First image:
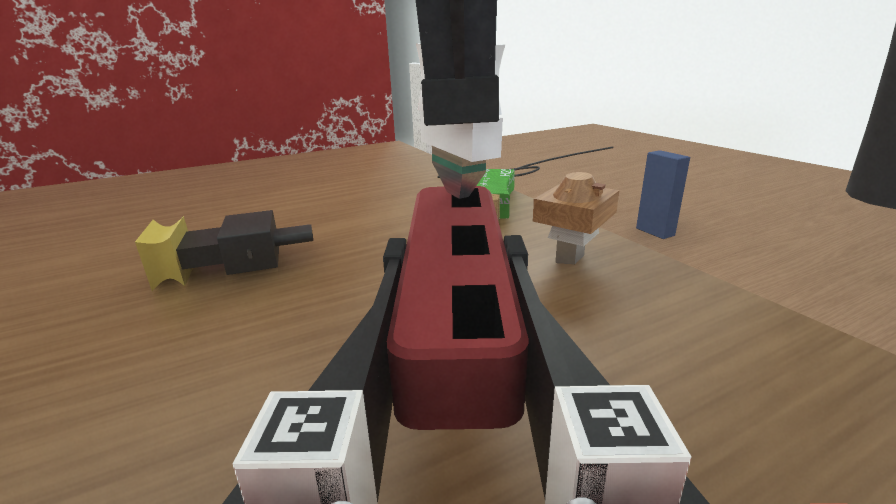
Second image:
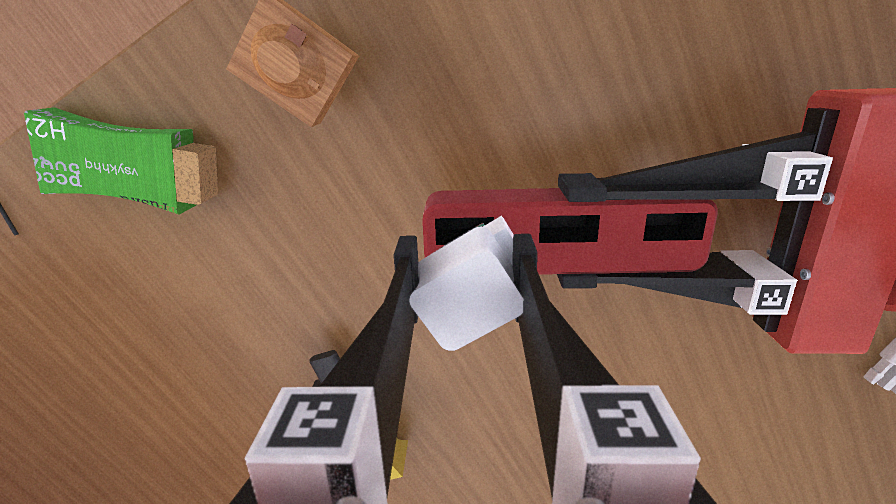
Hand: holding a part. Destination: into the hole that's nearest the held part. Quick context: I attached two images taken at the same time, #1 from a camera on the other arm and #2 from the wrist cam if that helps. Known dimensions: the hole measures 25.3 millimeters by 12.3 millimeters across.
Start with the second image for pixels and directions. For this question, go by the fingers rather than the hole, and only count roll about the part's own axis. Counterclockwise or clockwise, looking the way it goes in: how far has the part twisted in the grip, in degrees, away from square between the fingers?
counterclockwise, 31 degrees
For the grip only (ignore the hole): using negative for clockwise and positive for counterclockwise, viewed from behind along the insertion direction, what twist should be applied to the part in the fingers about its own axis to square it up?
-31°
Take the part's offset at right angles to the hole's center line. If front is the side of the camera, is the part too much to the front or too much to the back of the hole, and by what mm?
Too much to the back, 3.4 mm.
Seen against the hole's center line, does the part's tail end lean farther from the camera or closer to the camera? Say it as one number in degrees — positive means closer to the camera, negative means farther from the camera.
2
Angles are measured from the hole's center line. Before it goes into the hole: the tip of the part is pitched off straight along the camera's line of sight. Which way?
Away from the lens
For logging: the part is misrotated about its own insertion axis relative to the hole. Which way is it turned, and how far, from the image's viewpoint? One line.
counterclockwise 31 degrees
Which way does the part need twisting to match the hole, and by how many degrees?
Clockwise, 31°
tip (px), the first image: [457, 194]
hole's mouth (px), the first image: [465, 197]
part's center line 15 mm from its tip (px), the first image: [458, 160]
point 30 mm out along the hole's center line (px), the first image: [464, 127]
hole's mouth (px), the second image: [464, 231]
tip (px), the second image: [463, 239]
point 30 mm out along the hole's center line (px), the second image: [465, 258]
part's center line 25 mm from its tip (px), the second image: [465, 261]
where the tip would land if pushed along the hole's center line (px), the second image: [463, 238]
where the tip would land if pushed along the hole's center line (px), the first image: [457, 197]
